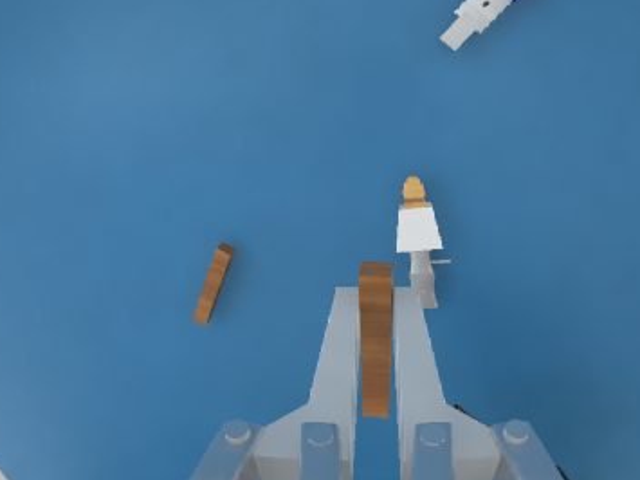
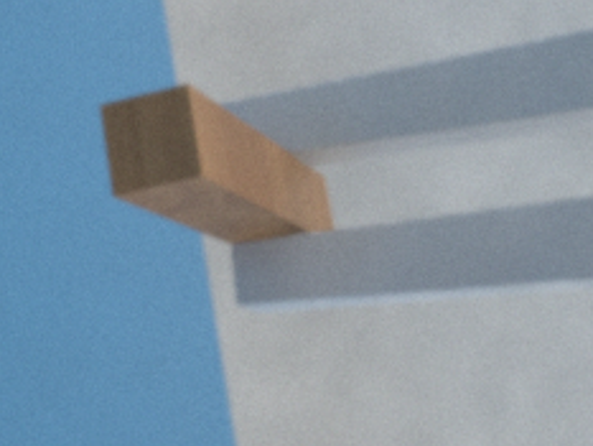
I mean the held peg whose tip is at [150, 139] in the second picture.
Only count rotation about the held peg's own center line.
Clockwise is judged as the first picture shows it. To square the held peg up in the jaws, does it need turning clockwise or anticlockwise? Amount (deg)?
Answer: Anticlockwise, 4°
